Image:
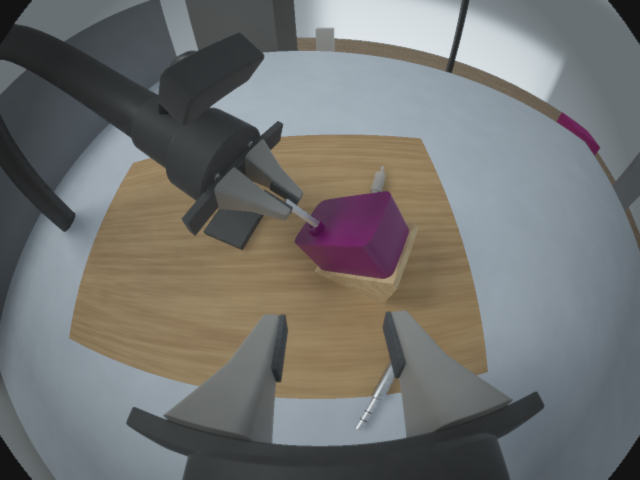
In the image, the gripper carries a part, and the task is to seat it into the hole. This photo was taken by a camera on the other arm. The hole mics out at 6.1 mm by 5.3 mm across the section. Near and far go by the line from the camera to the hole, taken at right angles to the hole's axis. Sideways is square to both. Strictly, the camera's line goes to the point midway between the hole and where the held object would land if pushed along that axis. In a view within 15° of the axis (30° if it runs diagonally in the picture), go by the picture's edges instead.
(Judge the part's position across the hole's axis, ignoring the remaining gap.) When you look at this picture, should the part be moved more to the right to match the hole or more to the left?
left
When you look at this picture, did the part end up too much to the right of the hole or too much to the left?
right
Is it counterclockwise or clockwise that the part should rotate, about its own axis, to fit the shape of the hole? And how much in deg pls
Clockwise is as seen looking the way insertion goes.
Unclear from this view: probably between 28° clockwise and 31° counterclockwise. A closer look or another angle would help.
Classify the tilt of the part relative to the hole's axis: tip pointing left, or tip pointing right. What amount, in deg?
Right, 12°
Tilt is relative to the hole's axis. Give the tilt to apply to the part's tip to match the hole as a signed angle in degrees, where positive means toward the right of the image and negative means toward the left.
-12°
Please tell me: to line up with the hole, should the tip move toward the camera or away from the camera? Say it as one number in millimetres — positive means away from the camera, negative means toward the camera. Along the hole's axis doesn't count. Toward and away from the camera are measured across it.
5.1
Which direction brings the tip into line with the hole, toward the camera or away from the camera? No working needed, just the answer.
Away
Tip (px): (317, 224)
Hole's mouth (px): (312, 224)
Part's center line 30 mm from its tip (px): (284, 201)
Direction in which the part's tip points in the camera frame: [0.70, 0.48, 0.53]
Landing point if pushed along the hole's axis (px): (317, 225)
